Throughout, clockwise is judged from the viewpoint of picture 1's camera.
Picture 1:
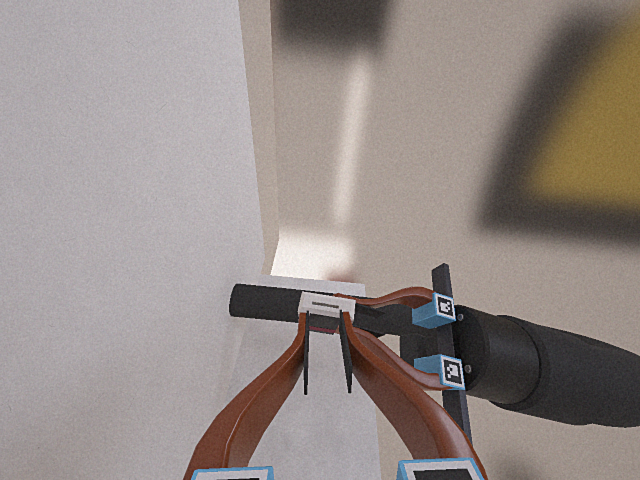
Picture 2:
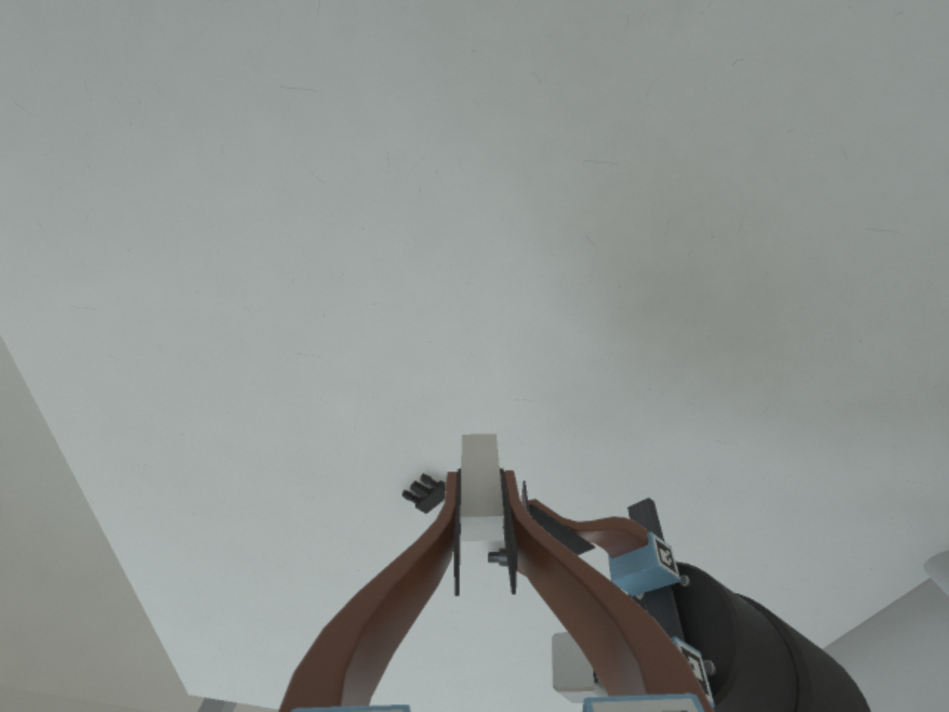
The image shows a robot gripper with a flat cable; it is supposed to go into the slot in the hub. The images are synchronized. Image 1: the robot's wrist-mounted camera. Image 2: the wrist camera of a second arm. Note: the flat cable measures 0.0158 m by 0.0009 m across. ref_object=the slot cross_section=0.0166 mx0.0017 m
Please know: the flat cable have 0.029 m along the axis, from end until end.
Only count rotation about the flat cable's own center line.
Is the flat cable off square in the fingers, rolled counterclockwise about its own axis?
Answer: no
